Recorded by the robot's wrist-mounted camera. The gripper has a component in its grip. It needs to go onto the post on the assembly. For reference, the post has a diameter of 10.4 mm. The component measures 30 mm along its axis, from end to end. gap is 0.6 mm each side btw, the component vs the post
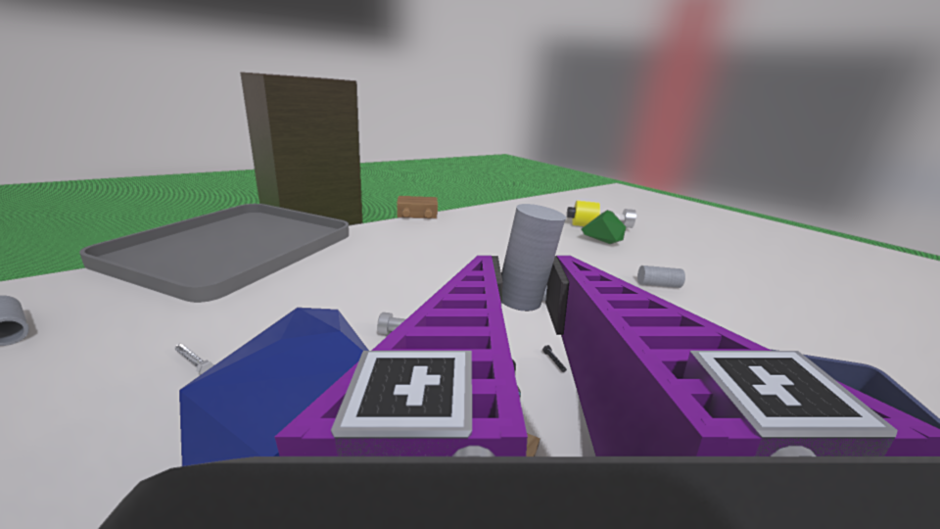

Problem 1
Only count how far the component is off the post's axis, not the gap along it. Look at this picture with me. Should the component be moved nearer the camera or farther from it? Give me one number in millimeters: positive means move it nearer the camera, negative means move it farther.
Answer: +4 mm

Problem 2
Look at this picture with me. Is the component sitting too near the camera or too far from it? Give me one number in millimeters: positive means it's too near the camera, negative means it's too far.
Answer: -4 mm

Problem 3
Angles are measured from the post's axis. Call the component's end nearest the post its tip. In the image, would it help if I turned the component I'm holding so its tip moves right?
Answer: Yes

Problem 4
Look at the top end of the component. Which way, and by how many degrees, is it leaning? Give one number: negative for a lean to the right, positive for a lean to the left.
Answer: -6.0°

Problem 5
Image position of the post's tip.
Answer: [505, 345]

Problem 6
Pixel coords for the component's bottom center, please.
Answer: [518, 299]

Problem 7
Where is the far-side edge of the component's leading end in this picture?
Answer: [519, 289]

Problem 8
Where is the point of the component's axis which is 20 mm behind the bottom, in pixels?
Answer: [532, 243]

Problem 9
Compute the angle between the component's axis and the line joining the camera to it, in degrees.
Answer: 62.8 degrees

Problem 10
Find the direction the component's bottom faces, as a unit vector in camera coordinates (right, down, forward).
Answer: [-0.17, 0.90, 0.40]

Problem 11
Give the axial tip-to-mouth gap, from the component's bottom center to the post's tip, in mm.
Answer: 16 mm

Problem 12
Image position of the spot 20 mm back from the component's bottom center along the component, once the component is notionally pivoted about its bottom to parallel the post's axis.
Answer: [526, 242]

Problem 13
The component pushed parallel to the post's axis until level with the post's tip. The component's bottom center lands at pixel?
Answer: [513, 339]

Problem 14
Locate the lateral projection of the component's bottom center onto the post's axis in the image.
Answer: [510, 304]
